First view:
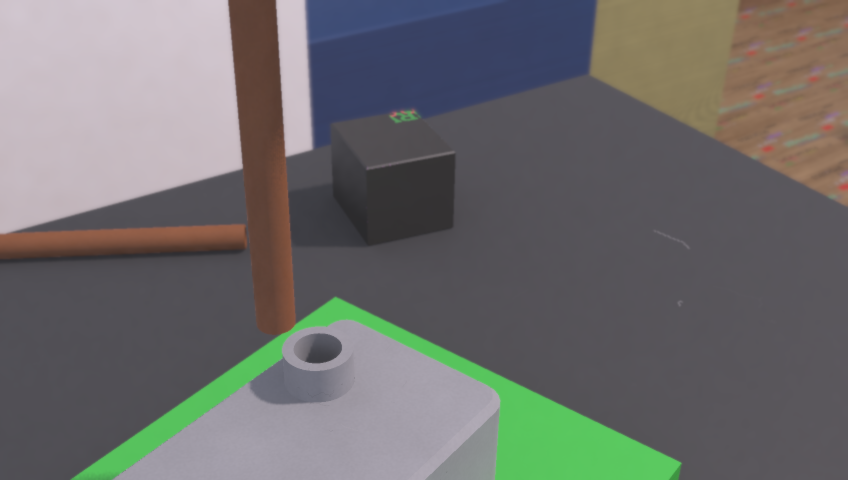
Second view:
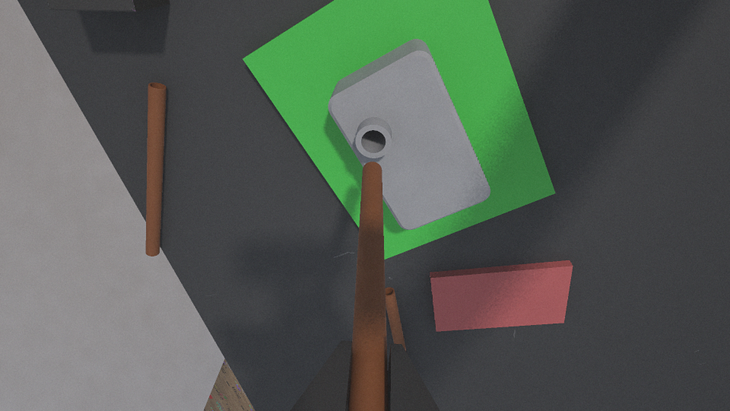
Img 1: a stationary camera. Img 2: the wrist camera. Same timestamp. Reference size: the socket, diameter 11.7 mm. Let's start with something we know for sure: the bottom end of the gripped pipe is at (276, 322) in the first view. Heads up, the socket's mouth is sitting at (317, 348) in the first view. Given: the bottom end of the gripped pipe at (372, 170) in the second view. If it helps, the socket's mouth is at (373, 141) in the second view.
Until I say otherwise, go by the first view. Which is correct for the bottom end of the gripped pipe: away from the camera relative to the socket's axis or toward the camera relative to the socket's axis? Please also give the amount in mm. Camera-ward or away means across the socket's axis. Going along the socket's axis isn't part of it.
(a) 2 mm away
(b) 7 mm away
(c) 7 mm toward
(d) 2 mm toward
d
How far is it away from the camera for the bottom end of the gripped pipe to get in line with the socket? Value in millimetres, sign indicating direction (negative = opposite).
2
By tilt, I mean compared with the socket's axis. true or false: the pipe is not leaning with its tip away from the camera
false
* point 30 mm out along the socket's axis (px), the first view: (312, 243)
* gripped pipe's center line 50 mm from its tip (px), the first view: (261, 131)
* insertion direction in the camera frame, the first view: [-0.01, 0.85, 0.53]
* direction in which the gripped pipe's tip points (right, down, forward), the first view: [-0.02, 0.83, 0.56]
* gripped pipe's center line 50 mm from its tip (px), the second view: (371, 236)
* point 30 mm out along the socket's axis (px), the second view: (370, 171)
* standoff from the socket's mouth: 10 mm
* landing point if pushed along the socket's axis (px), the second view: (373, 160)
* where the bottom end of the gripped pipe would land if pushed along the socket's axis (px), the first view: (279, 357)
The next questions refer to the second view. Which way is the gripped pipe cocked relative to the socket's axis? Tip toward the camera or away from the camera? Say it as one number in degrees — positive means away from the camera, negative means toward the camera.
0
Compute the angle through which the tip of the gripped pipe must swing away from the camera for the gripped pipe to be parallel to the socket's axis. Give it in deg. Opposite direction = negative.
0
